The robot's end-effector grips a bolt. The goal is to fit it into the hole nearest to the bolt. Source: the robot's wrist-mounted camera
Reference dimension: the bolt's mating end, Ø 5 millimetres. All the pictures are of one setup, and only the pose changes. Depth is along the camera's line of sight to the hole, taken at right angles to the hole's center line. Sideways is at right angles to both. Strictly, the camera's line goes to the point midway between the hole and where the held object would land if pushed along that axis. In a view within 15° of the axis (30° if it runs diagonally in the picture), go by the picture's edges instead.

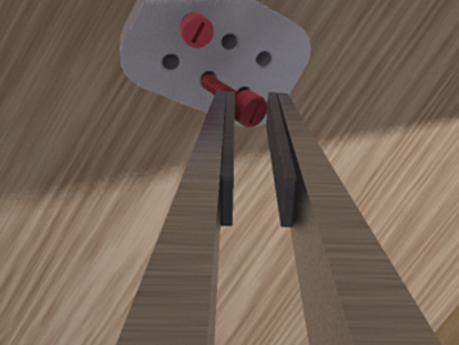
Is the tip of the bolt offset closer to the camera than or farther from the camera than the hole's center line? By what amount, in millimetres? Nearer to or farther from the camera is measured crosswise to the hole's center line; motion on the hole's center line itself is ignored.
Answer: closer, 1.5 mm

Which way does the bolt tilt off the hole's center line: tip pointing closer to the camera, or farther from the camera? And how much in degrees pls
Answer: closer, 9 degrees

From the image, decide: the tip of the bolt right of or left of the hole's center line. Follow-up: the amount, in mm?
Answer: left, 1.0 mm

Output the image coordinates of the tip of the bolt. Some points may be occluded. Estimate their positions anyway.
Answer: (206, 81)

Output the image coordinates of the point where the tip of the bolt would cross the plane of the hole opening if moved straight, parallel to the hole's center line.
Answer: (204, 77)

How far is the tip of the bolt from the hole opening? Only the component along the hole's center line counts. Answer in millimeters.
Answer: 3.7 mm

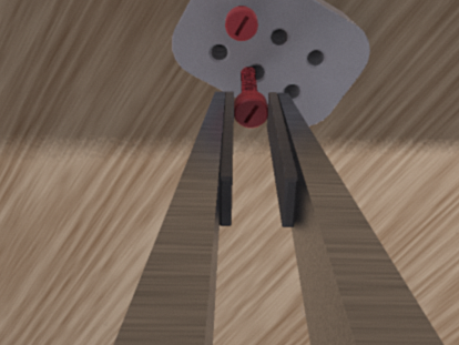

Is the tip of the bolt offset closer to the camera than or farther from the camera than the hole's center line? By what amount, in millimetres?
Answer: closer, 0.5 mm

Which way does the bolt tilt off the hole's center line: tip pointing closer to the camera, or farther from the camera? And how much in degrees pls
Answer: closer, 3 degrees

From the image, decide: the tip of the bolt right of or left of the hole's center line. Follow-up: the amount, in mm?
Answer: left, 2.8 mm

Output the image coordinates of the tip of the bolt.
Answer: (248, 72)

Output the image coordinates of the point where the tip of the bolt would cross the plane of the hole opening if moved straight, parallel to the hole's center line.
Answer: (248, 72)

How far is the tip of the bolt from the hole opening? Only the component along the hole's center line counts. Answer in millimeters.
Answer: 0.3 mm
